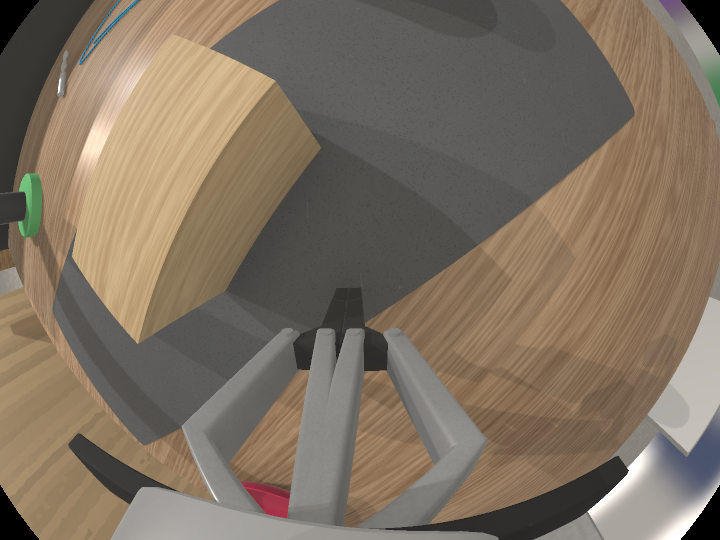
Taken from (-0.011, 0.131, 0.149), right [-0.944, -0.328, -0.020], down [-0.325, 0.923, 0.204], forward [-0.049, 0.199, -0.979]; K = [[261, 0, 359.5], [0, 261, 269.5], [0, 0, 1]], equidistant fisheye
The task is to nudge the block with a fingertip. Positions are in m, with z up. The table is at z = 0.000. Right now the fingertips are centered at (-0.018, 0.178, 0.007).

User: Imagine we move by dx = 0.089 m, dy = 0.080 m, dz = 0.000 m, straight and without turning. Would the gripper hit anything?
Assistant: No

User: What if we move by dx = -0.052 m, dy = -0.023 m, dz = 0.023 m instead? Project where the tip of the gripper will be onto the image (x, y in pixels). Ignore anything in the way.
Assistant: (459, 302)
